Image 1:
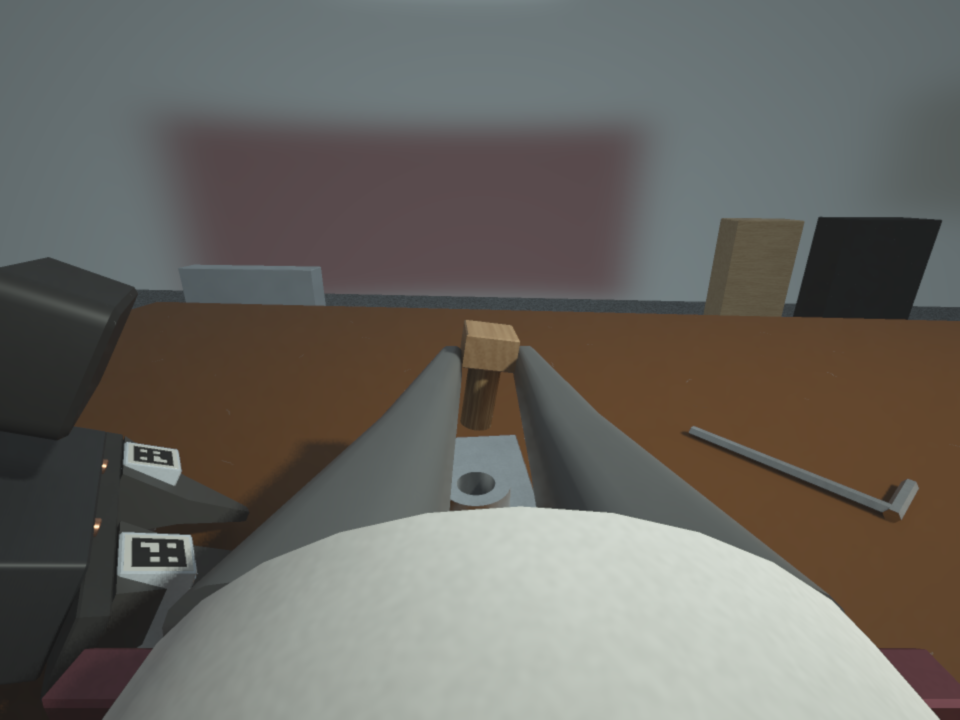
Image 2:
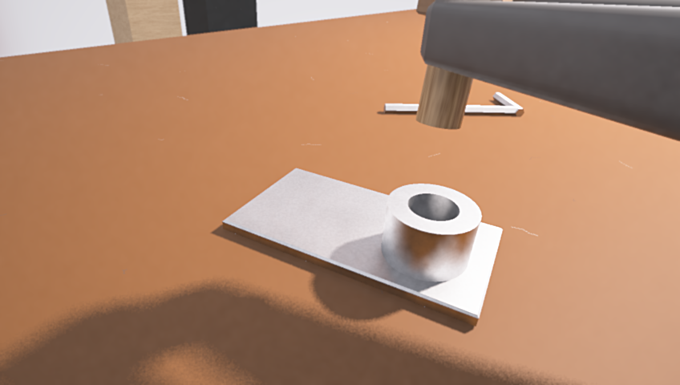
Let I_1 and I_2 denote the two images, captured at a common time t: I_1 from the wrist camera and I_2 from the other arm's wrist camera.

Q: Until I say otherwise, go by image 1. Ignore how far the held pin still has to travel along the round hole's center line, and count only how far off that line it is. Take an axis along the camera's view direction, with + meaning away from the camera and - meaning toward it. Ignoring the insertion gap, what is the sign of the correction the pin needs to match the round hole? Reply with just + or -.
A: -

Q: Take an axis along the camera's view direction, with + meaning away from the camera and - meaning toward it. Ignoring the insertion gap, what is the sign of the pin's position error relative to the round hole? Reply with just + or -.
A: +

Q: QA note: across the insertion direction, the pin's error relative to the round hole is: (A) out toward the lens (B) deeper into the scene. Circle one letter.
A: B

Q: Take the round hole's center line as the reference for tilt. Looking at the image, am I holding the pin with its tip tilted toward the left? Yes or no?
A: Yes
